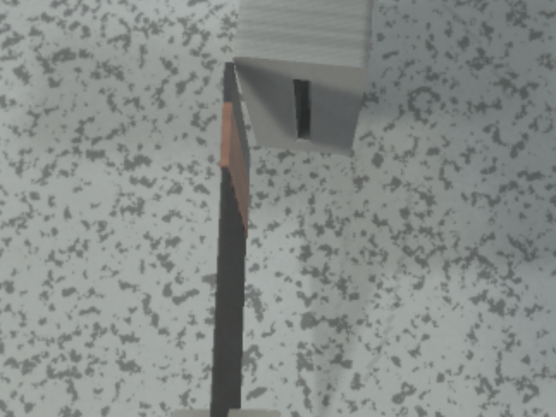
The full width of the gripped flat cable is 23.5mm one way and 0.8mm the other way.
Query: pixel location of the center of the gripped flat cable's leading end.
(239, 114)
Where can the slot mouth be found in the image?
(302, 115)
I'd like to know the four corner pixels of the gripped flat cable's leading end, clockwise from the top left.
(224, 62), (233, 62), (250, 154), (243, 154)
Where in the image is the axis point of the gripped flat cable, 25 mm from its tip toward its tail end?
(229, 363)
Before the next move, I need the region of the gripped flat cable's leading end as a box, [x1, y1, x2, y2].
[224, 62, 250, 154]
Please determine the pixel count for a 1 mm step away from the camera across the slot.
2.5
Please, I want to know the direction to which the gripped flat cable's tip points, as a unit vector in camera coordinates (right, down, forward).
[0.00, -0.93, 0.36]
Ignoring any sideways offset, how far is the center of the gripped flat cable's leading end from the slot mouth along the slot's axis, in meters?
0.002 m
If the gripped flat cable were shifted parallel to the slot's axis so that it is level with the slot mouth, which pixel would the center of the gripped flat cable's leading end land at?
(241, 97)
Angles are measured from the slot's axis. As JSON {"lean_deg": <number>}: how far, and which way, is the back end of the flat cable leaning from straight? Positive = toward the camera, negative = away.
{"lean_deg": 9}
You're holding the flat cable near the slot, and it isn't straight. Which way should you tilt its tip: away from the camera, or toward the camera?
toward
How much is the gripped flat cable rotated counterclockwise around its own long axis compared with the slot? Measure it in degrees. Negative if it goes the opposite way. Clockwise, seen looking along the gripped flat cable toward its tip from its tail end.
0
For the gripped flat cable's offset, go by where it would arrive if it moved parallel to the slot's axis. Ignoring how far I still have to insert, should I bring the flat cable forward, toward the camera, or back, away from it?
I should bring it back.
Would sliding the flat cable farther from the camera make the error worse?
No
